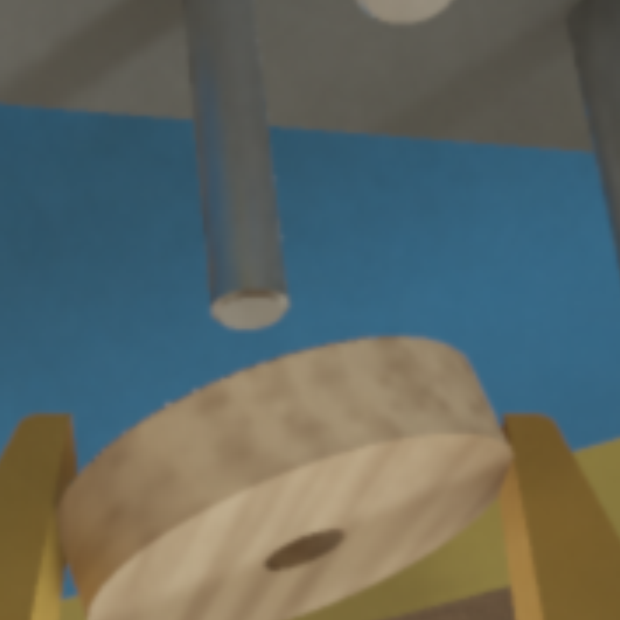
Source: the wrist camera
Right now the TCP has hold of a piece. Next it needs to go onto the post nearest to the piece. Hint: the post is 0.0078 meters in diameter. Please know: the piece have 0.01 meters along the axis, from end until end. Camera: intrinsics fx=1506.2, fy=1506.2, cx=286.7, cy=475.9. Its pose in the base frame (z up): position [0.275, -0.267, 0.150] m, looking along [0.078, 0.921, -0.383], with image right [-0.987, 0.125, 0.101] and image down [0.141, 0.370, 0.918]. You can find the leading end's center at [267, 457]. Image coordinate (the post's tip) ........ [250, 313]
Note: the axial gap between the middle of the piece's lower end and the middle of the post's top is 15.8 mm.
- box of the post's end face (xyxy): [218, 297, 283, 329]
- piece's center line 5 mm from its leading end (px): [285, 503]
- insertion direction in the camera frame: [-0.10, -0.92, 0.38]
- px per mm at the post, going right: 10.0
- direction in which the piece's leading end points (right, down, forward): [-0.36, -0.87, 0.34]
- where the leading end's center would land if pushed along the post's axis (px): [251, 312]
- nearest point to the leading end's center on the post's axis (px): [265, 458]
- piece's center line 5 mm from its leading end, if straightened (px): [272, 506]
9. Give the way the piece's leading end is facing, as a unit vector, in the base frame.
[0.26, -0.05, -0.96]
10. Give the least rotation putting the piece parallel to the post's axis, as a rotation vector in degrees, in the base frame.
[3, 15, 0]
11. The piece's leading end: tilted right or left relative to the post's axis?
left
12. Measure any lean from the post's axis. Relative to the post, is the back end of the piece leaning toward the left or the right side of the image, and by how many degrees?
Toward the right side, 15 degrees
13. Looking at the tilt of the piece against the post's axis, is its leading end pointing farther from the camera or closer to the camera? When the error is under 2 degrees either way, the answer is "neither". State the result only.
neither
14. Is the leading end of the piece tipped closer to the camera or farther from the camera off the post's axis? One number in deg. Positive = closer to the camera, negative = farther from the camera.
1
